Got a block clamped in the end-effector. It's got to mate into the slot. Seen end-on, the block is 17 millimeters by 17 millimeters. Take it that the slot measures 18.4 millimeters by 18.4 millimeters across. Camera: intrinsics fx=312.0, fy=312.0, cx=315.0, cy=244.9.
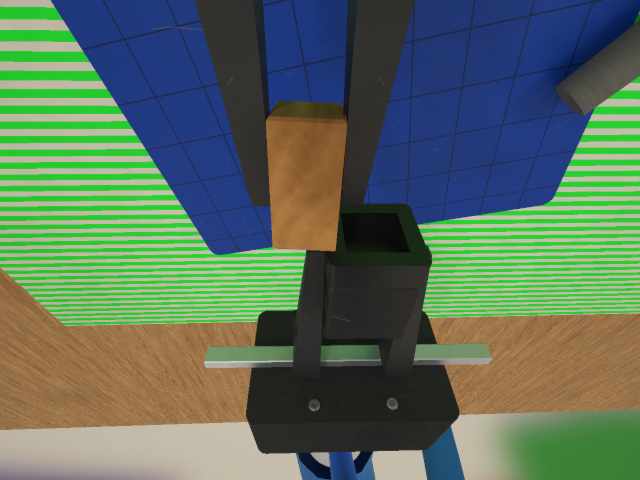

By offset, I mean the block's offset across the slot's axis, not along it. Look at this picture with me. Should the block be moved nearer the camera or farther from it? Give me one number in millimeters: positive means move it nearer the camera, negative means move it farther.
-5.6 mm
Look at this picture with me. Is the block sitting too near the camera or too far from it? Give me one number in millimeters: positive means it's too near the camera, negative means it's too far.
+5.6 mm
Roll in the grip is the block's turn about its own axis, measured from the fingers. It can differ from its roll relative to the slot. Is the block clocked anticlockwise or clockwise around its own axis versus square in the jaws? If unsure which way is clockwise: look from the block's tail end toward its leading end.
Clockwise
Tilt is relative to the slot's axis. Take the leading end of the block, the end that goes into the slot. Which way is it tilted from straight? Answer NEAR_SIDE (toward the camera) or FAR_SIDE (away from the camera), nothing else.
NEAR_SIDE
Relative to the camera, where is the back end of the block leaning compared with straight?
Away from the camera
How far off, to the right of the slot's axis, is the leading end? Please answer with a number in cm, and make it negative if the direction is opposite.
-2.00
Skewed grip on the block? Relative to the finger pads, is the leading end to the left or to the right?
Left
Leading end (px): (305, 234)
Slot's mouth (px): (373, 231)
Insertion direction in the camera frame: [-0.02, 0.73, 0.69]
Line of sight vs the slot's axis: 50 degrees
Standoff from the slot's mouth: 0.12 cm
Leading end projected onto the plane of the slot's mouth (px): (305, 237)
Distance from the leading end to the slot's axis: 2.07 cm
